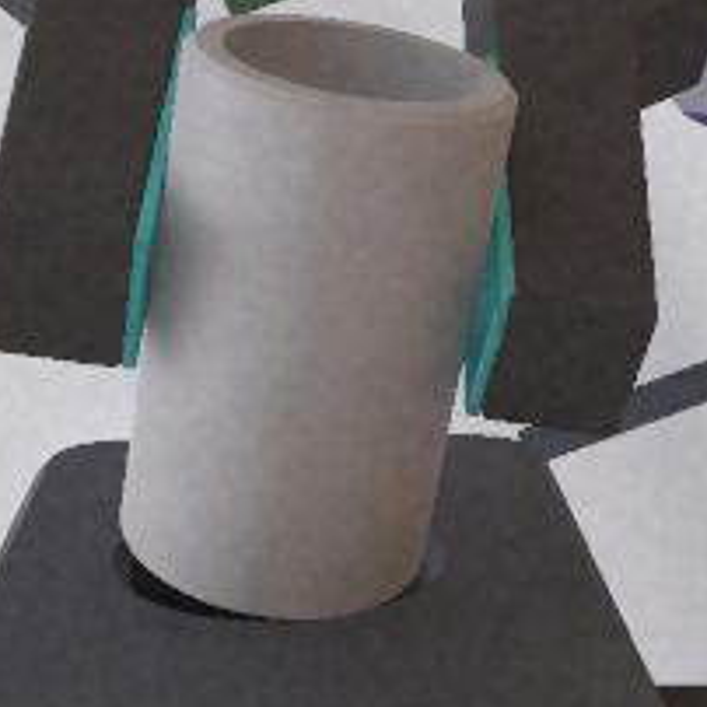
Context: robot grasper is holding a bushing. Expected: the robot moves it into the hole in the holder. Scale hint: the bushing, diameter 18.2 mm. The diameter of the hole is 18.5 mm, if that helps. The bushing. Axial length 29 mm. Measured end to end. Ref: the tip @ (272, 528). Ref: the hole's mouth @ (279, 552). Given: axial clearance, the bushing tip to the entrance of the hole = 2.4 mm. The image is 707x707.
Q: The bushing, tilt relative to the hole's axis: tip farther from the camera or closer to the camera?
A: Farther

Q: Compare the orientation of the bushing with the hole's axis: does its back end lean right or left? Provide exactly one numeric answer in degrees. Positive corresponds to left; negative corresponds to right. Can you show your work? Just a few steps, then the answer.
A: Tip at (272, 528)
20 mm back along its center line: (325, 220)
If it were straight, that would be at (268, 199)
The difference has a component of 55.8 px right
At about 17.7 px/mm, that's 55.8 / 17.7 = 3.2 mm
Its back end leans asin(3.2 / 20) = 9° that way, so its tip points left
Final answer: -9

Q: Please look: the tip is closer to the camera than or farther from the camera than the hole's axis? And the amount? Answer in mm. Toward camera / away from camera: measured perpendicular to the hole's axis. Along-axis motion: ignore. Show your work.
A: Tip at (272, 528), hole at (279, 552)
Gap along the axis ≈ 2.4 mm
Pushed straight in, it lands at (273, 567)
Its miss has a component of 14.2 px closer to the camera
Scale that way ≈ 6.16 px/mm
Offset = 14.2 / 6.16 = 2.3 mm
Final answer: Closer, 2.3 mm

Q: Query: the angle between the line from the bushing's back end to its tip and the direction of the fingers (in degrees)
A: 73°
